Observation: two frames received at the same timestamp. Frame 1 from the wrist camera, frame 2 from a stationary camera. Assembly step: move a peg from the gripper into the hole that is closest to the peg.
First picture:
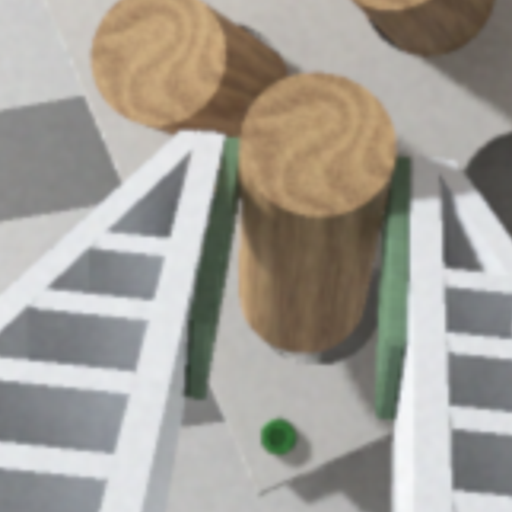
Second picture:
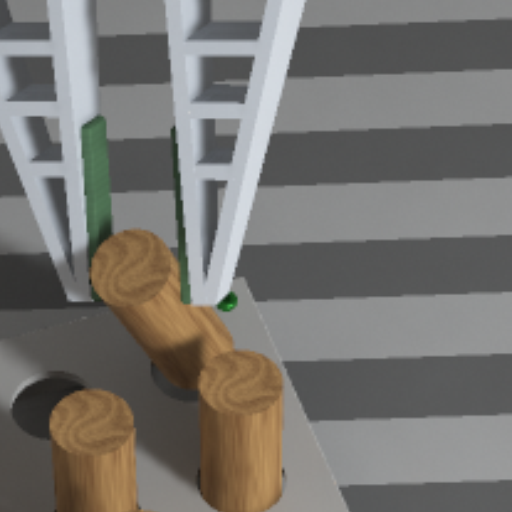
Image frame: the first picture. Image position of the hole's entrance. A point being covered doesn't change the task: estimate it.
[316, 297]
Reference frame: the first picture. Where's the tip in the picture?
[302, 292]
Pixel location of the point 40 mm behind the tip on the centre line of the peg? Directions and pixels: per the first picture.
[316, 158]
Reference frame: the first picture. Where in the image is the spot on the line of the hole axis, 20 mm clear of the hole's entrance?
[281, 295]
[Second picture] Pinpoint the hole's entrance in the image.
[193, 368]
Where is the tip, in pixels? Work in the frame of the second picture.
[196, 352]
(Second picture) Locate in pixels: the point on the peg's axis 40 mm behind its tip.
[136, 275]
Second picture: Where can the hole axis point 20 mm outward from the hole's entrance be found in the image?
[192, 302]
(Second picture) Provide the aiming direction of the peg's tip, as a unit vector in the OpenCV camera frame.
[0.34, 0.39, 0.86]
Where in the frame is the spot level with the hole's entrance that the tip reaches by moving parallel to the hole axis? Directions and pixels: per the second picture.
[196, 370]
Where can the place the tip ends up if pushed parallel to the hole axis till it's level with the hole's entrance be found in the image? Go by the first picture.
[311, 293]
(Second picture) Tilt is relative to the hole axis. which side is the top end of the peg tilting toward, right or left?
left
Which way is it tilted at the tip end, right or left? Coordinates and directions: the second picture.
right
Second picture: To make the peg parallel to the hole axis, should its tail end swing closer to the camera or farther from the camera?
Farther
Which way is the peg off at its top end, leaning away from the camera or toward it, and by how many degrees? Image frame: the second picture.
Toward the camera, 17°
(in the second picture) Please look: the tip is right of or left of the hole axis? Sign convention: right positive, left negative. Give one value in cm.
0.1
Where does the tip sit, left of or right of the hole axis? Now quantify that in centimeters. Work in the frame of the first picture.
Left, 0.1 cm
